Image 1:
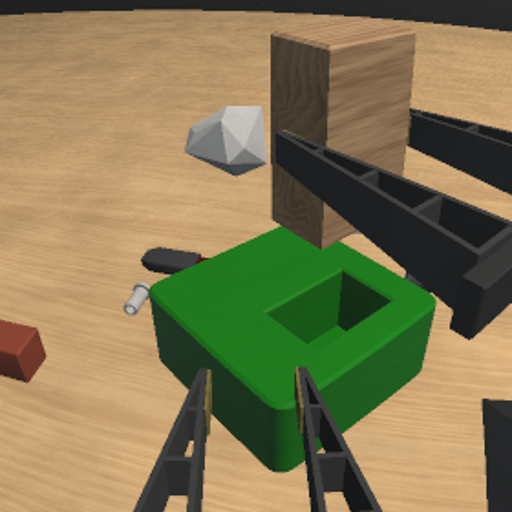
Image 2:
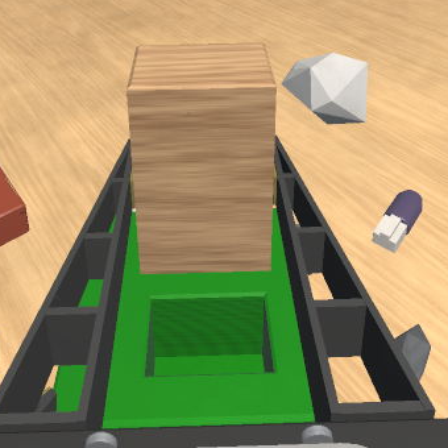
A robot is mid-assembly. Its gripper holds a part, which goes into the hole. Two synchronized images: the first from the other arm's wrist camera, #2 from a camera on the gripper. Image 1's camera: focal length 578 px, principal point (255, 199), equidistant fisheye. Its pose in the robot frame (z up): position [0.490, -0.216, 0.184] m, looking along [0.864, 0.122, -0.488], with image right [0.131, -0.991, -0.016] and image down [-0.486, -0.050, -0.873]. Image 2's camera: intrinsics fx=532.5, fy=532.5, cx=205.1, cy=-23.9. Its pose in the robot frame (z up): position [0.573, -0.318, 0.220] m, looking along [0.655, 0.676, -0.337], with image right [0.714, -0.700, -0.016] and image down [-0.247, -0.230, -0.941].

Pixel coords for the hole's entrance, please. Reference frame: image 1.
(330, 305)

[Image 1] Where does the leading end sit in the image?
(336, 216)

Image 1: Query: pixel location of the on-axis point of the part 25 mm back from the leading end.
(340, 152)

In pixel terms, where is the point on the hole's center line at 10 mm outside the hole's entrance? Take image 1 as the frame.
(331, 285)

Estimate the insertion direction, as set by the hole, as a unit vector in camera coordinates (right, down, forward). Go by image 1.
[0.02, 0.87, 0.49]

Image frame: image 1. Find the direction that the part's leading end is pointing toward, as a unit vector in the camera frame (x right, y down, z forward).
[0.02, 0.87, 0.49]

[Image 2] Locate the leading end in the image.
(204, 242)

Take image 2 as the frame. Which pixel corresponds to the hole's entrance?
(208, 331)

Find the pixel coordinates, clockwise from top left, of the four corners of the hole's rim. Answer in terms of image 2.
(151, 297), (263, 294), (274, 370), (144, 374)

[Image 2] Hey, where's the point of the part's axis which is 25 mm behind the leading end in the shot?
(203, 180)

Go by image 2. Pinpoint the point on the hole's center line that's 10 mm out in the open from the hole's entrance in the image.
(208, 310)

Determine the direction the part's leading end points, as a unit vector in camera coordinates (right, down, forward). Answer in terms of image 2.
[0.02, 0.94, 0.34]

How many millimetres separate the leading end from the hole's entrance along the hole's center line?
41 mm

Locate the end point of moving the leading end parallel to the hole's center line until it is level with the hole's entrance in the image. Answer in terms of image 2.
(206, 332)

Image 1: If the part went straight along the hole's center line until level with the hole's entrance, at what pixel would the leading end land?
(330, 306)

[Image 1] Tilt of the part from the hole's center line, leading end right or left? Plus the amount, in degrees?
0.0°

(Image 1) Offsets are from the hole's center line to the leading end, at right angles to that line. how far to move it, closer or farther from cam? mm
farther, 1 mm
